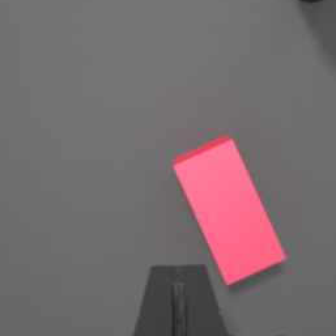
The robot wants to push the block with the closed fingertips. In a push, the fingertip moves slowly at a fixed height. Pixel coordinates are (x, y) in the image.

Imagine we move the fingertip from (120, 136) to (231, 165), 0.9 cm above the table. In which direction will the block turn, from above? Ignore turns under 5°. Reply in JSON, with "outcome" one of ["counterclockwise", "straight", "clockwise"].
{"outcome": "clockwise"}
